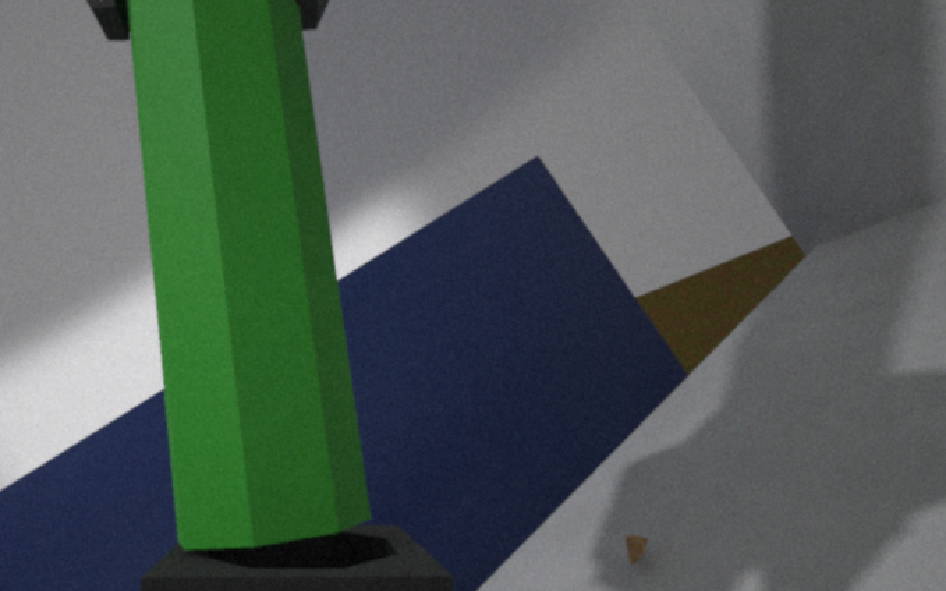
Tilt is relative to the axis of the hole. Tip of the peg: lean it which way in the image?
Left
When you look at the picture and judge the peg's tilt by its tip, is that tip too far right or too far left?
The tip is too far right.
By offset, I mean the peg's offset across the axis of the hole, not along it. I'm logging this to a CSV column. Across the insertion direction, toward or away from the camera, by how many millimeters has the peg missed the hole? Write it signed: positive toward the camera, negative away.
-2.1
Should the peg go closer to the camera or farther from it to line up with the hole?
Closer
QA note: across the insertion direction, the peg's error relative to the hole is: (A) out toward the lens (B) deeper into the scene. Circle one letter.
B
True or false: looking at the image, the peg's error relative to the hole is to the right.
False
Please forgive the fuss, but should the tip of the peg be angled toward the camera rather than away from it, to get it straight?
No
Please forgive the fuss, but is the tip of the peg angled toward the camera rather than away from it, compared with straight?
Yes
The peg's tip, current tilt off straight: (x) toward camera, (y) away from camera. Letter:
x
